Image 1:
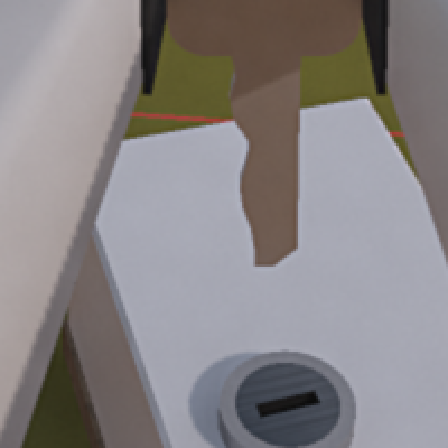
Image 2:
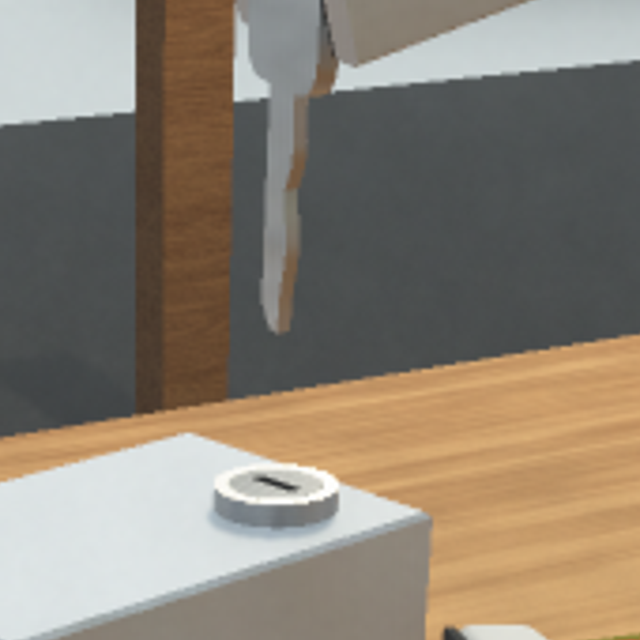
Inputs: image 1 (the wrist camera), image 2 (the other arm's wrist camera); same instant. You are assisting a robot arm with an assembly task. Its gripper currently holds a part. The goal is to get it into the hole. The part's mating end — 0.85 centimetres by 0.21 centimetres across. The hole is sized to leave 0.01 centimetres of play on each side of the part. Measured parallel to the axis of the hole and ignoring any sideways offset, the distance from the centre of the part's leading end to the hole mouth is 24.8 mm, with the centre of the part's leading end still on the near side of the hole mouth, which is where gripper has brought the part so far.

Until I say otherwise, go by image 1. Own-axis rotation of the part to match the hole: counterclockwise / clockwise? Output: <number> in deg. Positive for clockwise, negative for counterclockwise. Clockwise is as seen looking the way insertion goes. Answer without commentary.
-19

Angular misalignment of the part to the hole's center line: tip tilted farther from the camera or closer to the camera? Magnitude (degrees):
0 deg

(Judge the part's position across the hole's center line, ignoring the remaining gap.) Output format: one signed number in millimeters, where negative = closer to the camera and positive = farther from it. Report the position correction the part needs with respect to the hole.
-2

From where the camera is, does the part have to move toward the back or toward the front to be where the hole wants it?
front

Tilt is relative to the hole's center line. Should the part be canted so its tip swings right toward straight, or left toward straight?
Left
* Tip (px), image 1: (264,260)
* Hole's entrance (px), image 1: (287,404)
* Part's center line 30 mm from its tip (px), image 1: (264,74)
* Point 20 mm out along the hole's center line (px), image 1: (297,301)
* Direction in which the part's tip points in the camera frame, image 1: [0.00, 0.84, 0.55]
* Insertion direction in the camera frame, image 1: [-0.05, 0.83, 0.56]
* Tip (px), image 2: (279,329)
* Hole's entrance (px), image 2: (276,483)
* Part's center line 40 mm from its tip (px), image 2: (292,39)
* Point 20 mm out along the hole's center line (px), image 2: (280,353)
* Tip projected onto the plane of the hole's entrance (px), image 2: (274,494)
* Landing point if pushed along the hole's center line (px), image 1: (254,389)

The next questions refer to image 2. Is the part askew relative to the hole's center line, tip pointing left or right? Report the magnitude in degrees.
Left, 1 deg

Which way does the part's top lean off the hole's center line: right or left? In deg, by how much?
Right, 1 deg
